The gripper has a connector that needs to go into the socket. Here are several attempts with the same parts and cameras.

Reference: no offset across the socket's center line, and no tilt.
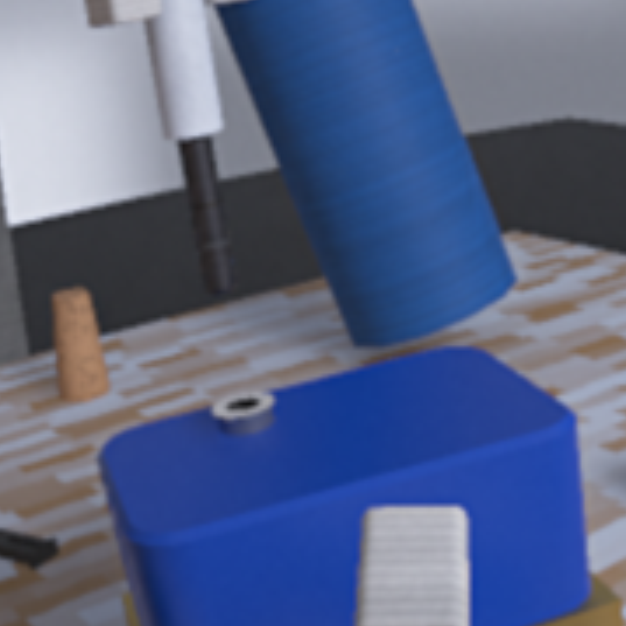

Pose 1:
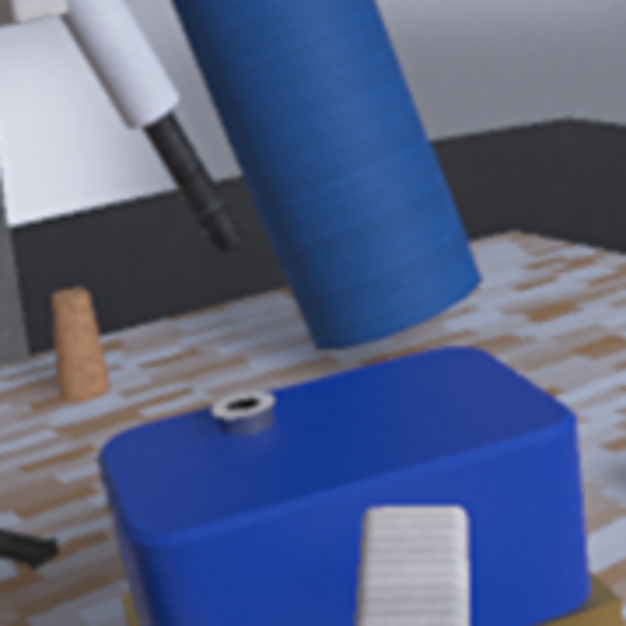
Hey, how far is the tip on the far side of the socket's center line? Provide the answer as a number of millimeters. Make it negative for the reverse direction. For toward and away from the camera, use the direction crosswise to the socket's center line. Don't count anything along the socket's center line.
3.6
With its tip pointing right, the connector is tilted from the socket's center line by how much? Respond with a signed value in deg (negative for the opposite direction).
19
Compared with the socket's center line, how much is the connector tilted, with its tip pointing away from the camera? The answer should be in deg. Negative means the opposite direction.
10
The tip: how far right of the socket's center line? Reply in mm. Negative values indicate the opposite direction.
3.4
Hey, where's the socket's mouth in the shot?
[242, 404]
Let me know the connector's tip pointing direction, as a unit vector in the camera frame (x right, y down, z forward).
[0.39, 0.70, 0.59]

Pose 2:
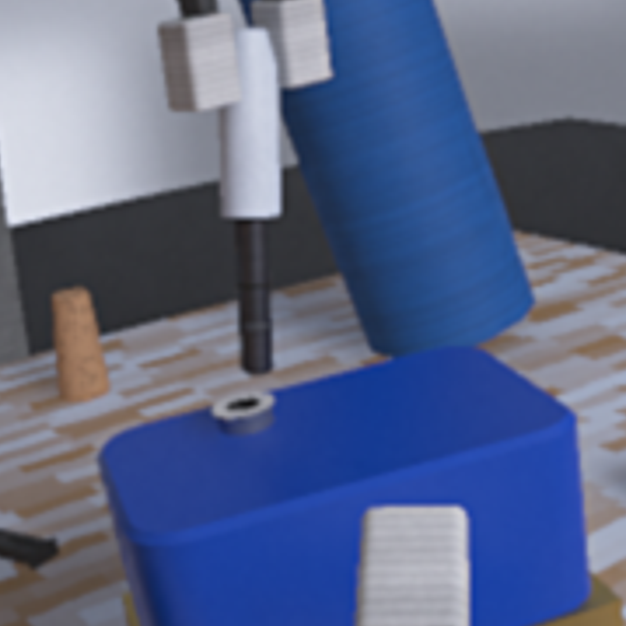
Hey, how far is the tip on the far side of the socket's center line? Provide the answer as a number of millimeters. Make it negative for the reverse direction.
-0.9
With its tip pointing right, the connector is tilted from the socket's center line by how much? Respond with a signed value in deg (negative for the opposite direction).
-8
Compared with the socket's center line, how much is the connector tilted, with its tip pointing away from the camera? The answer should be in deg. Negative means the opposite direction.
-6
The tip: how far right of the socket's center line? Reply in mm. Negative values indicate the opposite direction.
3.8
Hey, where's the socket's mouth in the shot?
[242, 404]
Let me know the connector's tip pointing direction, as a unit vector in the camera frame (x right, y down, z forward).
[0.00, 0.95, 0.31]

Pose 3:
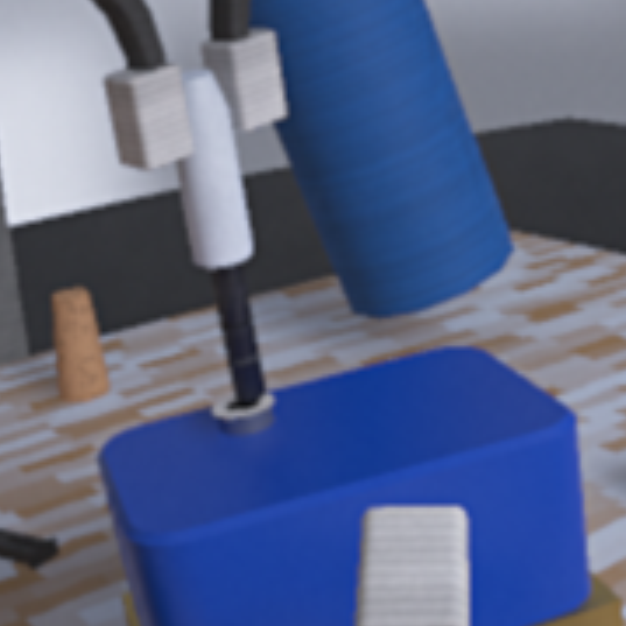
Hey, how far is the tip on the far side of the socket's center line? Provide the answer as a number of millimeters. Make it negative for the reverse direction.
1.4
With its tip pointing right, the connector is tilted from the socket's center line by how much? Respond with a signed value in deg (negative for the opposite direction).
0
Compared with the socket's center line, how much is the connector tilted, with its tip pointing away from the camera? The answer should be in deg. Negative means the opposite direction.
8
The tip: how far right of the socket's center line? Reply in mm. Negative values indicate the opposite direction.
1.9
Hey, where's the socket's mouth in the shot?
[242, 404]
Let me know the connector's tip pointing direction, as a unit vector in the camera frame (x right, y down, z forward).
[0.09, 0.84, 0.54]

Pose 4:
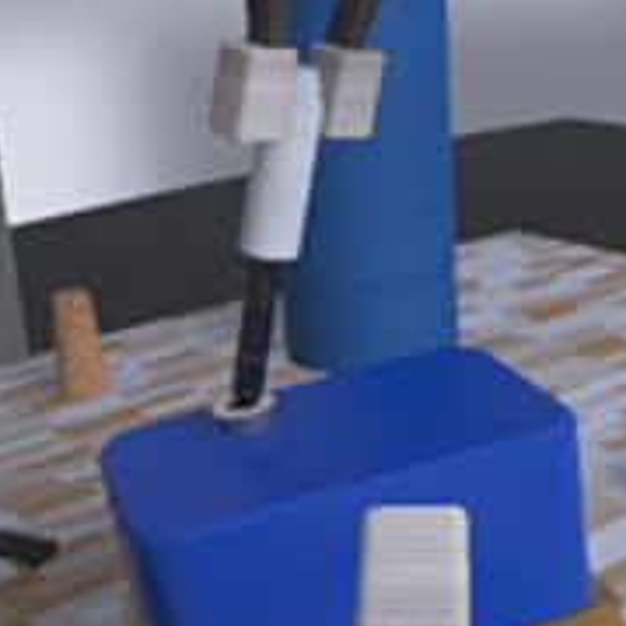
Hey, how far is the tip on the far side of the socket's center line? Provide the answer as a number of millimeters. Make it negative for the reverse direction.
1.2
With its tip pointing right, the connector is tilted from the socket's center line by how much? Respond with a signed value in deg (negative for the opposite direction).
-17
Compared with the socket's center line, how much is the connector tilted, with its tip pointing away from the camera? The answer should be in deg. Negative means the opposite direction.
6
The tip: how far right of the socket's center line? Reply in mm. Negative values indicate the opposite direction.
0.9
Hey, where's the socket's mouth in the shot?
[242, 404]
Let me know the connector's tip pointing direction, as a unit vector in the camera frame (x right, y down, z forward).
[-0.20, 0.88, 0.44]

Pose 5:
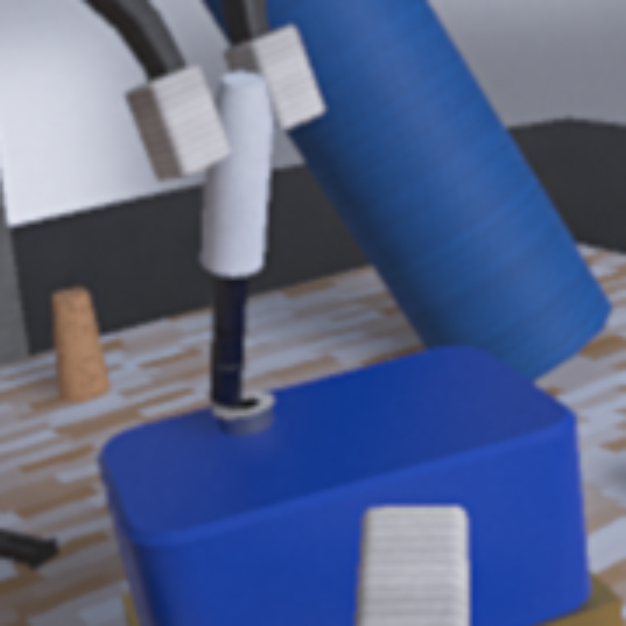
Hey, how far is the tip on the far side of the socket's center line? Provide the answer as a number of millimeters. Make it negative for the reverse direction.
-2.3
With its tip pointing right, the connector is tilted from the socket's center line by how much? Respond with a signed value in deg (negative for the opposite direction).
-11
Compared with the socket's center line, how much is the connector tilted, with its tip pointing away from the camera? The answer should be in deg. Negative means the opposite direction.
15
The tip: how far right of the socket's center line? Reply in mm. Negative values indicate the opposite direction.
-3.2
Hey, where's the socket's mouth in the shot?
[242, 404]
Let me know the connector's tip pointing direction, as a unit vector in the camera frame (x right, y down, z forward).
[-0.14, 0.80, 0.59]

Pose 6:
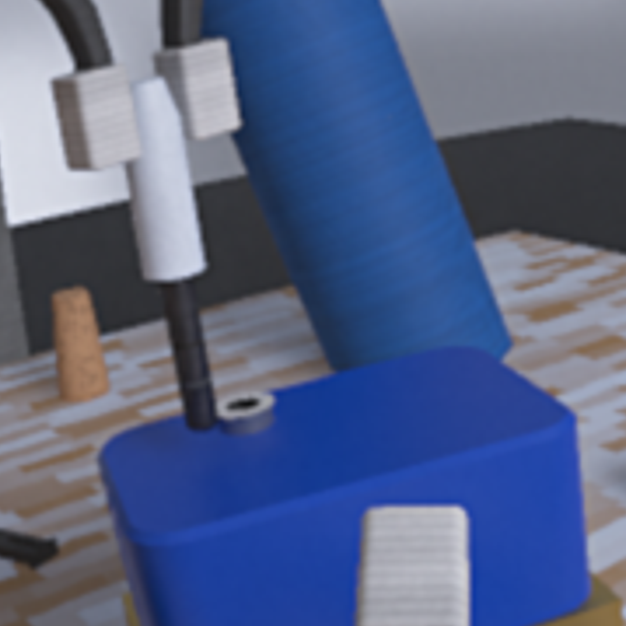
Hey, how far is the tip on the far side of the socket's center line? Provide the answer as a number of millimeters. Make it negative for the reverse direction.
-9.3
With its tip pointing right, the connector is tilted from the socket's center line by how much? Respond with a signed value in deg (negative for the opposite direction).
-1
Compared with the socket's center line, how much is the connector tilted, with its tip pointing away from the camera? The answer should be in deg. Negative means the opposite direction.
0
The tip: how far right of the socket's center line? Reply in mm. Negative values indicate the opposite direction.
-8.1
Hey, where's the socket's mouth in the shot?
[242, 404]
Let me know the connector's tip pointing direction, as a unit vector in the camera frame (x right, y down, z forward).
[0.10, 0.90, 0.42]

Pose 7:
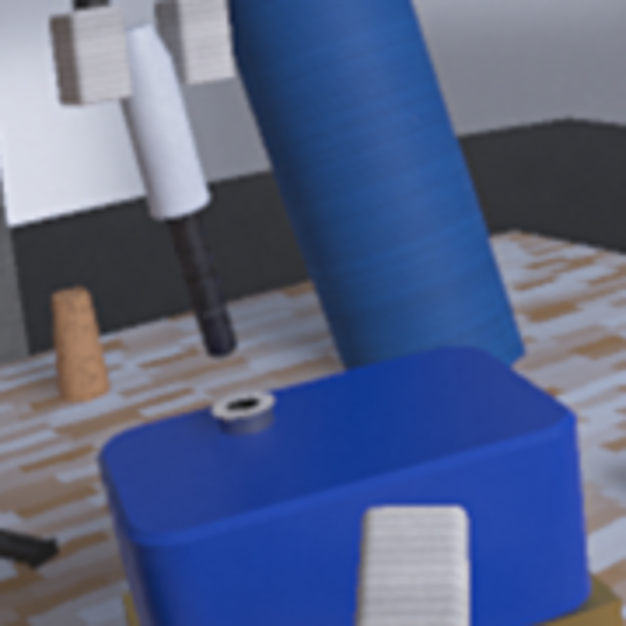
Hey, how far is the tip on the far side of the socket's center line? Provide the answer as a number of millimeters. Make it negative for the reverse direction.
2.7
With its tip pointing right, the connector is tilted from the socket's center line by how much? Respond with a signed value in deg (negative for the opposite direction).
5
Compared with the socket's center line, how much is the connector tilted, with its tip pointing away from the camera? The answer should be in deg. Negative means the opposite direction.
4
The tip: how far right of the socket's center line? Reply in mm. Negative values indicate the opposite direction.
-1.8
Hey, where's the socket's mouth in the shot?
[242, 404]
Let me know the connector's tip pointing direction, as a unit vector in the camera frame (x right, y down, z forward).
[0.19, 0.85, 0.49]
